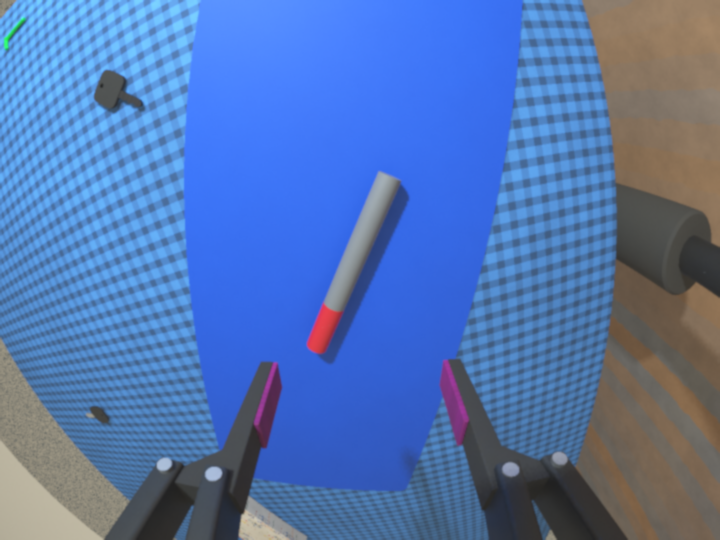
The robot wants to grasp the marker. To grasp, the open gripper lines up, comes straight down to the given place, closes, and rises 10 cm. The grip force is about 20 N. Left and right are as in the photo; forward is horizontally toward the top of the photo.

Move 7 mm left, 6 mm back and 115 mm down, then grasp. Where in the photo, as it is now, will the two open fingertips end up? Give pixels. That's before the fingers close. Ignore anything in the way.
(304, 272) and (393, 271)

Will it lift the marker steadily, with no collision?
No.

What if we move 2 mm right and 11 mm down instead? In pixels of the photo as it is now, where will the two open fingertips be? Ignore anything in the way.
(291, 357) and (441, 354)

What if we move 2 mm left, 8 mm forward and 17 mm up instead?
(261, 389) and (447, 387)

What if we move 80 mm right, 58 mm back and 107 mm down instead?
(426, 340) and (502, 336)

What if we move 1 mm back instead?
(280, 376) and (440, 374)

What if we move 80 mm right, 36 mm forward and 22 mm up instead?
(533, 320) and (663, 307)

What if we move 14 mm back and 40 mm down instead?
(298, 345) and (420, 343)

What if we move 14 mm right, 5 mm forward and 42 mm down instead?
(326, 310) and (452, 307)

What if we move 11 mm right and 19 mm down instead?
(314, 347) and (456, 343)
